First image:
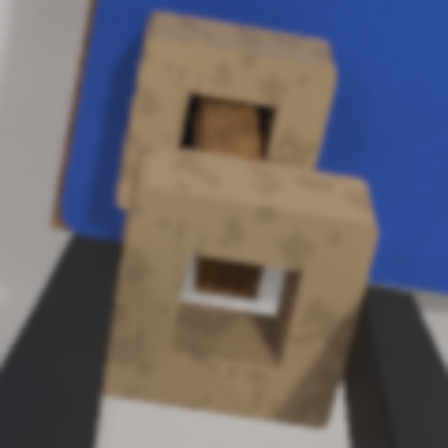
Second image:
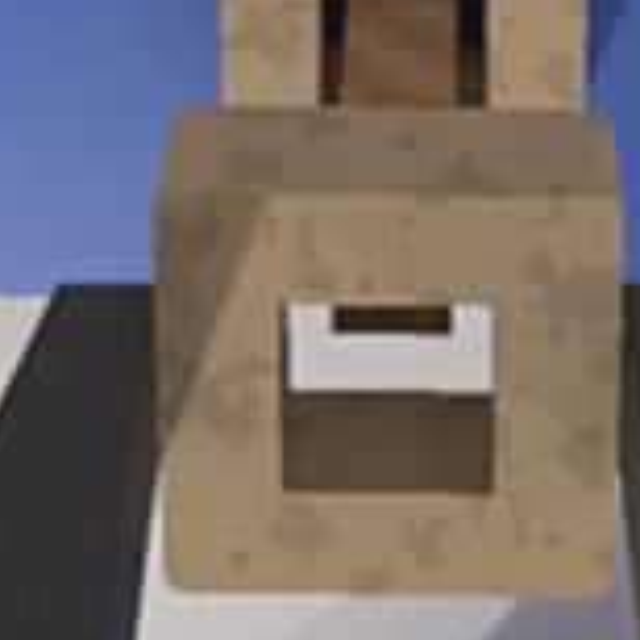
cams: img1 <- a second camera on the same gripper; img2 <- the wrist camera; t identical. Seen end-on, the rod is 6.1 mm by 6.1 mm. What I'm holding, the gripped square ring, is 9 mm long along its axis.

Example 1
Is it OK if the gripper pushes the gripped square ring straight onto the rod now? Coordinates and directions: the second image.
Yes. It's lined up and straight, so slide it straight on.
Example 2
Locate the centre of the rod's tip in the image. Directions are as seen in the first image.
(231, 268)
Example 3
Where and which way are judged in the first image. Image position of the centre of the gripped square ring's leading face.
(233, 261)
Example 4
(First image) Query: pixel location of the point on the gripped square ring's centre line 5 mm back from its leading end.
(234, 289)
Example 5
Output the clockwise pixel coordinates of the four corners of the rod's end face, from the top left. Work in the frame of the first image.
(205, 235), (269, 245), (256, 301), (193, 291)
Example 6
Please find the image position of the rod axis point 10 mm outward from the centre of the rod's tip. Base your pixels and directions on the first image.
(233, 328)
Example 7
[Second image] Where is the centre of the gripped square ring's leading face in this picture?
(391, 300)
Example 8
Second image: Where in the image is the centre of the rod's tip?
(391, 281)
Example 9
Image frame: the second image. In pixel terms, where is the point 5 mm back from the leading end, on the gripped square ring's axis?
(389, 356)
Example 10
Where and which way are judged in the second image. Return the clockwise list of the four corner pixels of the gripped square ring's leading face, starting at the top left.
(169, 102), (614, 107), (602, 489), (180, 484)
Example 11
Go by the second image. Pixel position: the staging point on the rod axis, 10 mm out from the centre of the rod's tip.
(386, 396)
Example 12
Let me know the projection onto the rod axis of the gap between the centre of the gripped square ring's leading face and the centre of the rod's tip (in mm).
0.2 mm
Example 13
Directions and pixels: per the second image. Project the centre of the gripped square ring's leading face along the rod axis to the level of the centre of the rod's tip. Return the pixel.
(391, 298)
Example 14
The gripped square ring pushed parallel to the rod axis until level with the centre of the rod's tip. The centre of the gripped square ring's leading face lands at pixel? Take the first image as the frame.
(233, 259)
